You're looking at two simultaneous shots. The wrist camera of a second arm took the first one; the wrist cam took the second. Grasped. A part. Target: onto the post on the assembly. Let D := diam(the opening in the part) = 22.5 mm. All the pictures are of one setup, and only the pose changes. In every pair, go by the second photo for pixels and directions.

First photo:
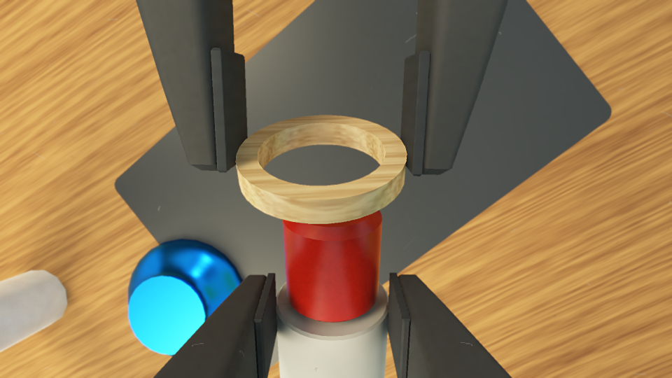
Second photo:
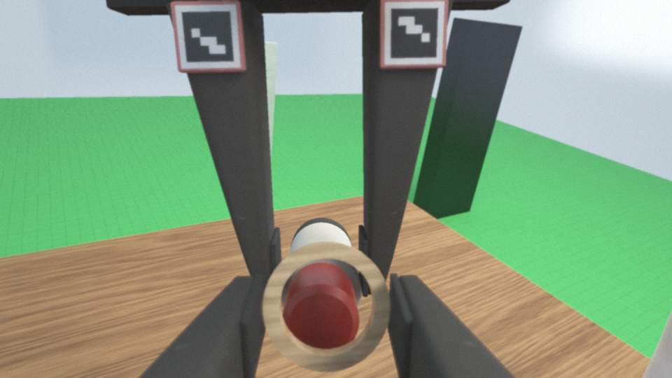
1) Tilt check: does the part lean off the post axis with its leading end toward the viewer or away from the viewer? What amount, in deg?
away, 11 degrees
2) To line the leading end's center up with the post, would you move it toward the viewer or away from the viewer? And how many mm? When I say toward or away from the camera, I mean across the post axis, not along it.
away, 12 mm
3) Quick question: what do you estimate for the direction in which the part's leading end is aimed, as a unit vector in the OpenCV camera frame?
[-0.04, 0.06, 1.00]

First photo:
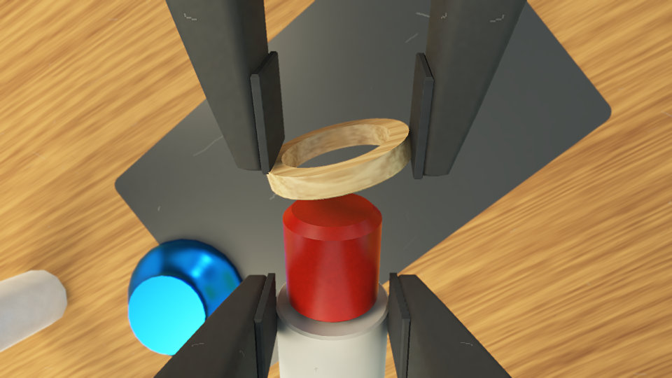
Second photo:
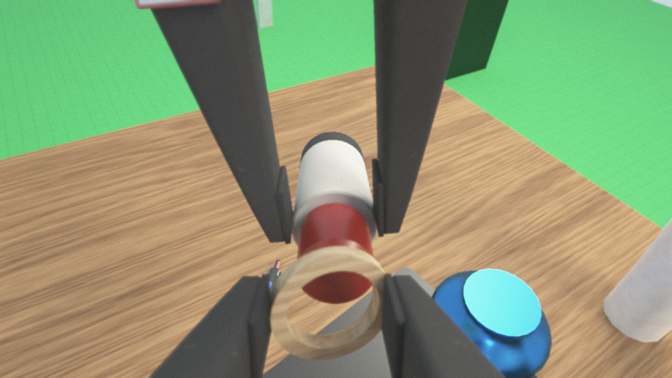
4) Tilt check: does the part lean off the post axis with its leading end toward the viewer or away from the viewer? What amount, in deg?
away, 1 degree
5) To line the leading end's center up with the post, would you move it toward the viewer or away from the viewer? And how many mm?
away, 2 mm
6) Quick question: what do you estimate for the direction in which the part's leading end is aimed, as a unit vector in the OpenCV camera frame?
[-0.26, -0.39, 0.88]
